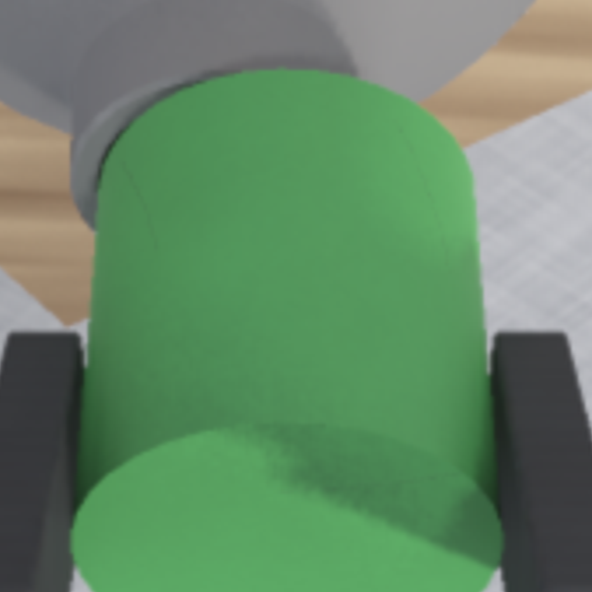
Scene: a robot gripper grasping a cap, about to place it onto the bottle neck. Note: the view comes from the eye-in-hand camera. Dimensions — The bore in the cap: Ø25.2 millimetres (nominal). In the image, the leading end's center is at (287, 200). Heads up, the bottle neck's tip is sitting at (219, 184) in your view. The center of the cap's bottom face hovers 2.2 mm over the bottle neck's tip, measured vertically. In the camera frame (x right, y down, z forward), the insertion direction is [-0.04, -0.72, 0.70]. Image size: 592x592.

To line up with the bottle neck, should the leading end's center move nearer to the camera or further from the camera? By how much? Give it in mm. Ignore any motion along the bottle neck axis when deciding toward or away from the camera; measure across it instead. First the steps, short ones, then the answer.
Leading end at (287, 200), bottle neck at (219, 184)
Gap along the axis ≈ 2.2 mm
Pushed straight on, it lands at (286, 179)
Its miss has a component of 2.9 px nearer to the camera
Scale that way ≈ 8.96 px/mm
Offset = 2.9 / 8.96 = 0.3 mm
So: 0.3 mm further
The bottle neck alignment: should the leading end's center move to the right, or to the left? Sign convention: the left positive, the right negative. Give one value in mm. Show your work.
Leading end at (287, 200), bottle neck at (219, 184)
Gap along the axis ≈ 2.2 mm
Pushed straight on, it lands at (286, 179)
Its miss has a component of 66.6 px to the right
Scale that way ≈ 12.89 px/mm
Offset = 66.6 / 12.89 = 5.2 mm
So: 5.2
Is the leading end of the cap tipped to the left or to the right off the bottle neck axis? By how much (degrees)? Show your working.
Leading end at (287, 200)
30 mm back along its center line: (287, 531)
If it were straight, that would be at (303, 523)
The difference has a component of 16.8 px to the left
At about 14.86 px/mm, that's 16.8 / 14.86 = 1.1 mm
Its rear end leans asin(1.1 / 30) = 2° that way, so its leading end points to the right
So: 2 deg right
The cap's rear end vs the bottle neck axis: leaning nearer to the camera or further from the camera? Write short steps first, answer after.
If it were straight, the cap would be seen about 47° from end-on
It's seen about 48° from end-on
Its rear end leans 48 - 47 = 1° further from the camera, so its leading end points nearer to the camera
So: Further
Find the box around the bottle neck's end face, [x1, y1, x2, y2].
[75, 79, 362, 279]
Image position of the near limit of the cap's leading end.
(284, 66)
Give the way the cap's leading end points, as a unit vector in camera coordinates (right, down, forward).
[0.00, -0.74, 0.68]
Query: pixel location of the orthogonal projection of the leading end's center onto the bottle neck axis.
(220, 205)
